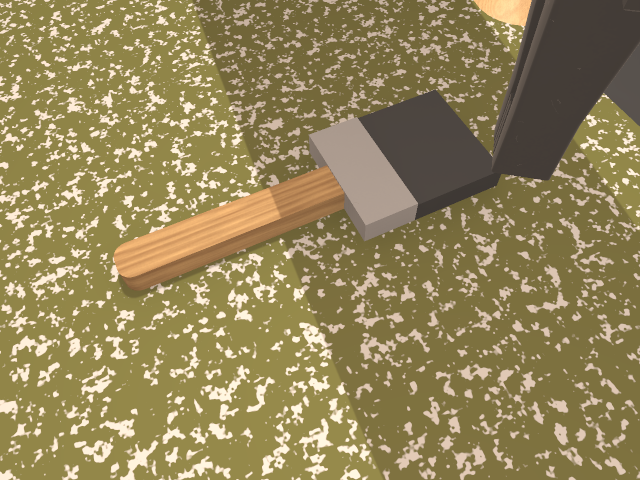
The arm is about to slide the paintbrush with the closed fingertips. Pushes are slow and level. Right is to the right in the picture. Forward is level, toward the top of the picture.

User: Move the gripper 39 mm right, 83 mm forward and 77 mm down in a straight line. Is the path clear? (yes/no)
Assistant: yes
